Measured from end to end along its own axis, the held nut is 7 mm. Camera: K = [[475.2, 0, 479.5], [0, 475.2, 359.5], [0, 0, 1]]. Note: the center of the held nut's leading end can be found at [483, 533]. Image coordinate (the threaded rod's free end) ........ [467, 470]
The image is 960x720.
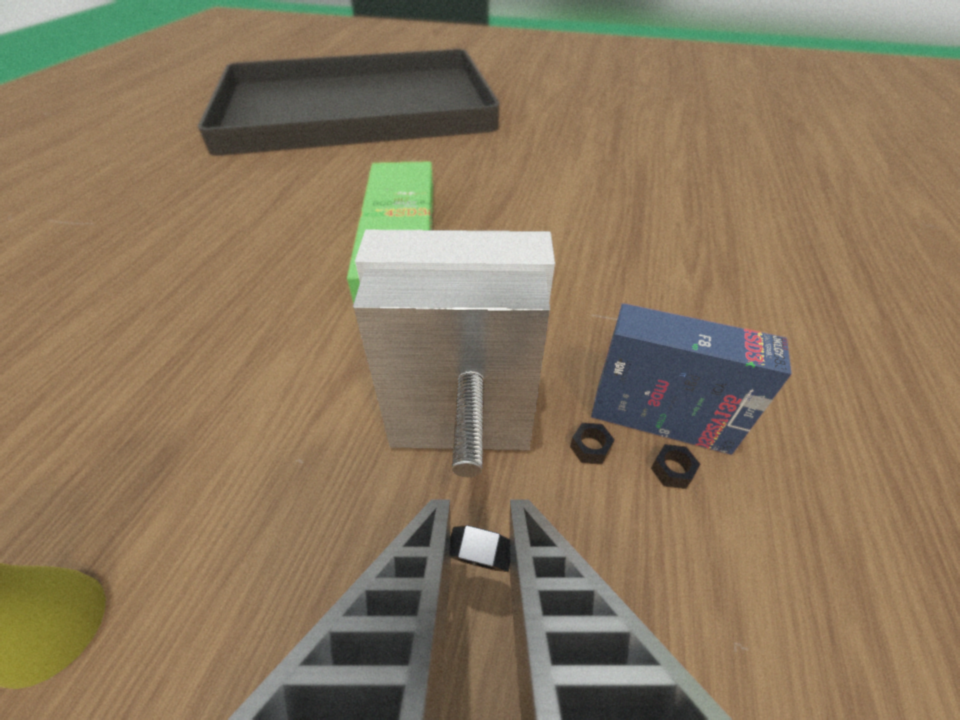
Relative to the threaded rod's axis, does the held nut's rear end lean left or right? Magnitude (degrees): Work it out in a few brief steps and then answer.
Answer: Leading end at [483, 533]
10 mm back along its center line: [473, 579]
If it were straight, that would be at [482, 578]
The difference has a component of 9.5 px left
At about 4.5 px/mm, that's 9.5 / 4.5 = 2.1 mm
Its rear end leans asin(2.1 / 10) = 12° that way, so its leading end points right
Answer: 12 degrees left
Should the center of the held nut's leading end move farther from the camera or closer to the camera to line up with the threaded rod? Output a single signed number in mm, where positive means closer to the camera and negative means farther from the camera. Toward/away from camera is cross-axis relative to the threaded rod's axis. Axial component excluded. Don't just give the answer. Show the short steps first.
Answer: Leading end at [483, 533], threaded rod at [467, 470]
Gap along the axis ≈ 15.1 mm
Pushed straight on, it lands at [484, 475]
Its miss has a component of 4.2 px farther from the camera
Scale that way ≈ 1.97 px/mm
Offset = 4.2 / 1.97 = 2.1 mm
Answer: +2.1
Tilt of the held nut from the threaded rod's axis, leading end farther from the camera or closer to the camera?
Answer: Closer
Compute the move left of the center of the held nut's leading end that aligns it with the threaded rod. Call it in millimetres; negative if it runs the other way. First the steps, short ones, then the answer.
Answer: Leading end at [483, 533], threaded rod at [467, 470]
Gap along the axis ≈ 15.1 mm
Pushed straight on, it lands at [484, 475]
Its miss has a component of 17.7 px right
Scale that way ≈ 3.94 px/mm
Offset = 17.7 / 3.94 = 4.5 mm
Answer: +4.5
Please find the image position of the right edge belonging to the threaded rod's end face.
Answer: [482, 470]
